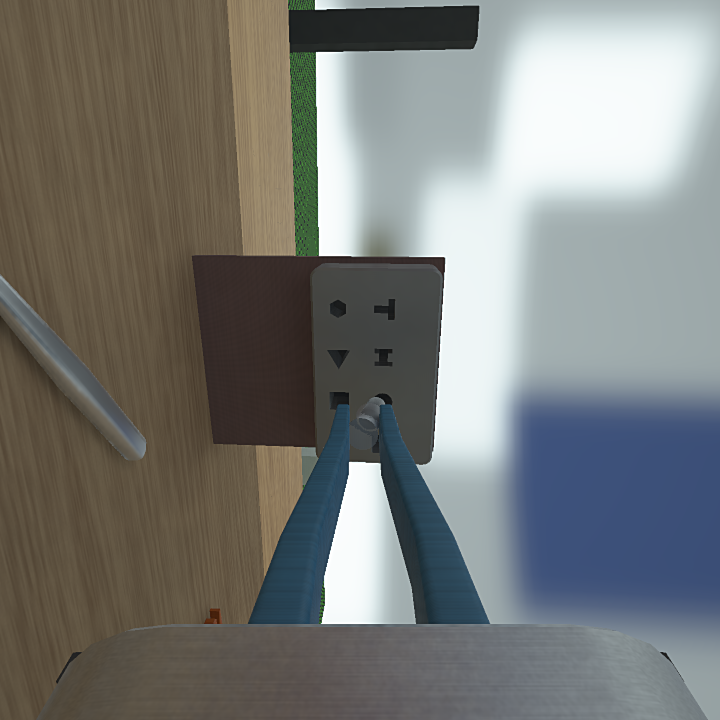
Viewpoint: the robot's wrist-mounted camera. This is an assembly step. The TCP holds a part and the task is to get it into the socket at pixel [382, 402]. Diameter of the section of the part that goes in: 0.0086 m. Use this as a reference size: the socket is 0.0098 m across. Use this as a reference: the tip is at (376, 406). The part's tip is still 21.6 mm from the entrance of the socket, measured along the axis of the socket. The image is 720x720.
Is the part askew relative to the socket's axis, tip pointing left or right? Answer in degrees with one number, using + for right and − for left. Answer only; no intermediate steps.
6.8

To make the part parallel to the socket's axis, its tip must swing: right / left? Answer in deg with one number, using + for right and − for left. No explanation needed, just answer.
-6.8

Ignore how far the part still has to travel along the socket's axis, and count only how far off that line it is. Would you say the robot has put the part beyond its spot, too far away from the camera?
No

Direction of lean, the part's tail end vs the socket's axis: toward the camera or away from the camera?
toward

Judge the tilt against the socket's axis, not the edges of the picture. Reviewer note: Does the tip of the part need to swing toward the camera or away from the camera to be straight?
The tip needs to swing 8.2° toward the camera.

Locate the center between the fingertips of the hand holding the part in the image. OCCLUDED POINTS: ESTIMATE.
(364, 424)

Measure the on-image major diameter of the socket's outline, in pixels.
20

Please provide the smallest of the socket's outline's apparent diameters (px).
18

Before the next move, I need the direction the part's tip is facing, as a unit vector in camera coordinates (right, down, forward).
[0.18, -0.17, 0.97]

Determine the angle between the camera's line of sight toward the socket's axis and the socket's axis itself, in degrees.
23.9

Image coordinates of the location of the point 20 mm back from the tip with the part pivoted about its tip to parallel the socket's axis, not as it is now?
(374, 426)

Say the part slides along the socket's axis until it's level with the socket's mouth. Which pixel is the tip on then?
(377, 388)
